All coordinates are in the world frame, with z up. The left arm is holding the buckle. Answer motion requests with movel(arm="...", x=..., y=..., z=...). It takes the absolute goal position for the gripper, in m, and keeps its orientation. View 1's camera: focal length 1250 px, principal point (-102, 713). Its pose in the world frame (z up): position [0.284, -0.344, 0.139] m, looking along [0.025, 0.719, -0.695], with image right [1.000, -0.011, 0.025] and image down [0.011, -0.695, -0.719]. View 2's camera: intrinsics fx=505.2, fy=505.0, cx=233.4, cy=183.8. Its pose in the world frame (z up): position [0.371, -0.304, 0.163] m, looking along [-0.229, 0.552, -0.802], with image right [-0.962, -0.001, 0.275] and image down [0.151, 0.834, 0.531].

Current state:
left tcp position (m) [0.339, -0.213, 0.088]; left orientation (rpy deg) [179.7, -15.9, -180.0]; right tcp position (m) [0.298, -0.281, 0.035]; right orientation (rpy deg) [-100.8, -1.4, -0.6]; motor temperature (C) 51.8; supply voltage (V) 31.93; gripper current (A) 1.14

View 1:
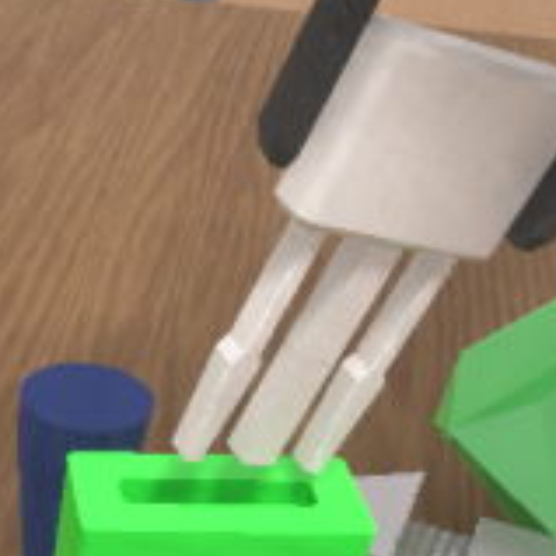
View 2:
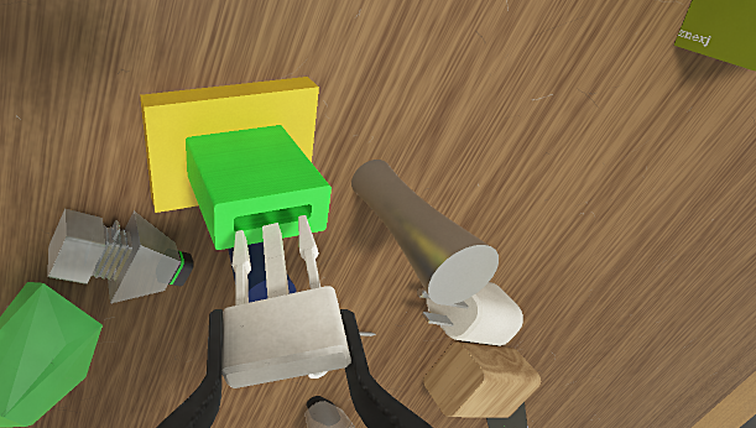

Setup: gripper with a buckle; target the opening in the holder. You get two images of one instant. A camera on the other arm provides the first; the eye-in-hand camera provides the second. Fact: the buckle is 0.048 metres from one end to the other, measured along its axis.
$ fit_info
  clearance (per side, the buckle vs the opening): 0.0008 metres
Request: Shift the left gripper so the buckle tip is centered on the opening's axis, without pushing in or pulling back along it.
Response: movel(arm="left", x=0.337, y=-0.212, z=0.088)
